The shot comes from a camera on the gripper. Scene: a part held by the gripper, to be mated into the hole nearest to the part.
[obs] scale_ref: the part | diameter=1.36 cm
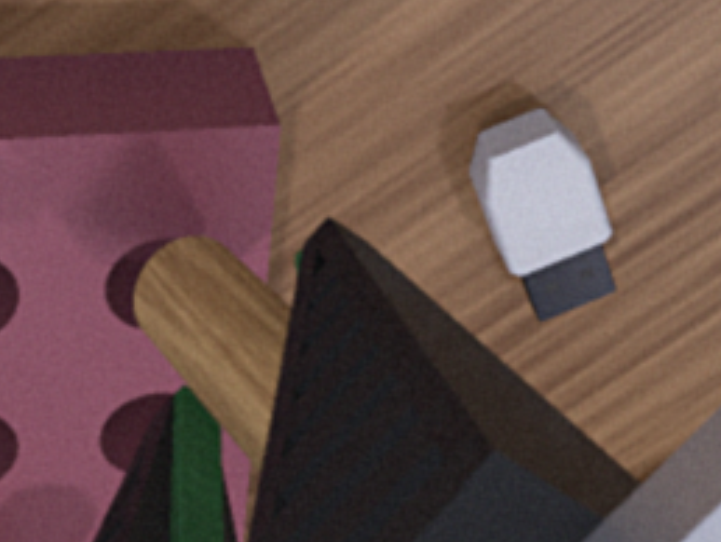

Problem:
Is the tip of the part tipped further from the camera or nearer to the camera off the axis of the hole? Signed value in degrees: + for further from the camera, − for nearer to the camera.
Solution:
14

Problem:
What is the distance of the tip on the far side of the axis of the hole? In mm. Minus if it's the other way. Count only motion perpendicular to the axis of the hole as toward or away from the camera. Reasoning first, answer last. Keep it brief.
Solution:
Tip at [188, 291], hole at [162, 285]
Gap along the axis ≈ 7.0 mm
Pushed straight in, it lands at [179, 252]
Its miss has a component of 28.4 px nearer to the camera
Scale that way ≈ 6.34 px/mm
Offset = 28.4 / 6.34 = 4.5 mm
Answer: -4.5

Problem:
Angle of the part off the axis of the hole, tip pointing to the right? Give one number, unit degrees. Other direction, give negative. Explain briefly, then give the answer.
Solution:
Tip at [188, 291]
20 mm back along its center line: [260, 368]
If it were straight, that would be at [216, 423]
The difference has a component of 54.1 px to the right
At about 9.53 px/mm, that's 54.1 / 9.53 = 5.7 mm
Its tail end leans asin(5.7 / 20) = 17° that way, so its tip points to the left
Answer: -17

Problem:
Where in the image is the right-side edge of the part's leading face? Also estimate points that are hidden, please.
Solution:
[239, 271]

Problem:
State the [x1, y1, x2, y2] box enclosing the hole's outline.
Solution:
[104, 238, 219, 330]

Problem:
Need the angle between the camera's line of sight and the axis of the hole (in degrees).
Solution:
42 degrees

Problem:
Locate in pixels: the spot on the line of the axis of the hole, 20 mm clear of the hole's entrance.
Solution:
[186, 409]

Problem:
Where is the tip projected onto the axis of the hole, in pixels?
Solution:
[170, 325]

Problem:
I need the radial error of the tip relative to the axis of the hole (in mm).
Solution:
5.3 mm
